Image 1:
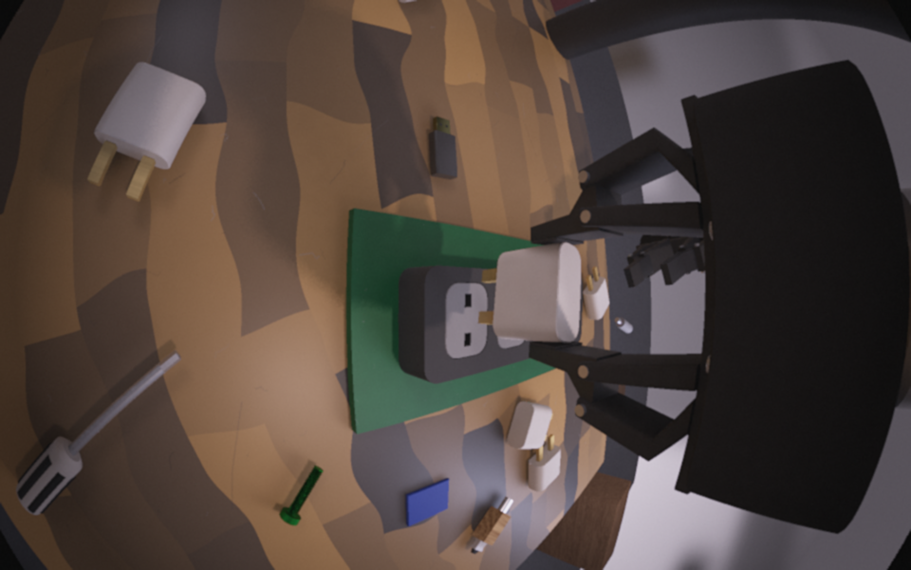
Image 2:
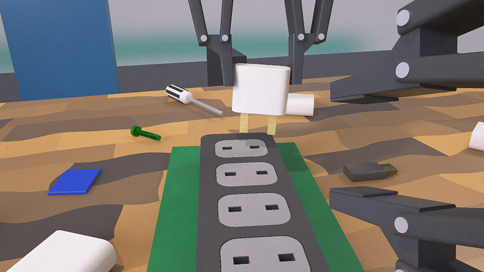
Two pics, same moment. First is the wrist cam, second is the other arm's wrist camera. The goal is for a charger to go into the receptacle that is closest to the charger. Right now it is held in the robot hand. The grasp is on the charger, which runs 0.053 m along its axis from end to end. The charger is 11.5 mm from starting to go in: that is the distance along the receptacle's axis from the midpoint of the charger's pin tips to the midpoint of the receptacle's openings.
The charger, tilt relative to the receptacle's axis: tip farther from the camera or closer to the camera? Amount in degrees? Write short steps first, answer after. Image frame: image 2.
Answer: If it were straight, the charger would be seen about 68° from end-on
It's seen about 72° from end-on
Its rear end leans 72 - 68 = 4° farther from the camera, so its tip points closer to the camera
So: Closer, 4°
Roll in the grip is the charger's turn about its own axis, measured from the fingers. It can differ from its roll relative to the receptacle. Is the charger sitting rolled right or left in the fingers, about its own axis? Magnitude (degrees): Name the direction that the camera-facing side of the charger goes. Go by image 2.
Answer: Left, 10°
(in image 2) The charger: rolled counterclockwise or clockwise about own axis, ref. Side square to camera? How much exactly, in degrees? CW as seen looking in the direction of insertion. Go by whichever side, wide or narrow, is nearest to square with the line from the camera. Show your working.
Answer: Across its tip, its midline runs from (239, 131) to (275, 134)
Square to the camera, that would run from (239, 132) to (275, 134)
So it's rolled about 1° clockwise
So: Clockwise, 1°
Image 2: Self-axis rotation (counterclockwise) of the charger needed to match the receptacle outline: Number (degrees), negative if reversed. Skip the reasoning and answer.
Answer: 10
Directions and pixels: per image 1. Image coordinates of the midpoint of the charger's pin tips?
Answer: (482, 297)
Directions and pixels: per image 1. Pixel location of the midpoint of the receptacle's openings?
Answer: (467, 320)
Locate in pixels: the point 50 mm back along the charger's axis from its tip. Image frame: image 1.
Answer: (563, 292)
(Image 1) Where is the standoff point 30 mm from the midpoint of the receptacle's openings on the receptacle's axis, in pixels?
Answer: (511, 324)
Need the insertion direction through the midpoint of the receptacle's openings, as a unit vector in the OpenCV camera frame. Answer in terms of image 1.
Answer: [-0.69, 0.00, 0.72]
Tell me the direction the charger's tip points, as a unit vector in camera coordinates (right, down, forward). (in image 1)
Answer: [-0.64, 0.07, 0.77]
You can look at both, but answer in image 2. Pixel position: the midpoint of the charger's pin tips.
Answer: (257, 133)
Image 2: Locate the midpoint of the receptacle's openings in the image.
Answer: (240, 147)
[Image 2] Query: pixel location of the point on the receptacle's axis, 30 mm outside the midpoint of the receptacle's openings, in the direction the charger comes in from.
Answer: (240, 112)
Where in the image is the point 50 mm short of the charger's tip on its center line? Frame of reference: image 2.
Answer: (262, 70)
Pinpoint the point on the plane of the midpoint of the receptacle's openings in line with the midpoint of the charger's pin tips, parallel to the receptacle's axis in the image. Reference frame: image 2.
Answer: (257, 146)
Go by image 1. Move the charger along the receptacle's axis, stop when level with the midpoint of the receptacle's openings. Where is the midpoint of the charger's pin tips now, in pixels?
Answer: (466, 296)
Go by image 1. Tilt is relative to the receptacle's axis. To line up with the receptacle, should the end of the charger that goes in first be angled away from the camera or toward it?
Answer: toward
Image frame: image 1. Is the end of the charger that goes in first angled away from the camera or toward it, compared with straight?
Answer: away
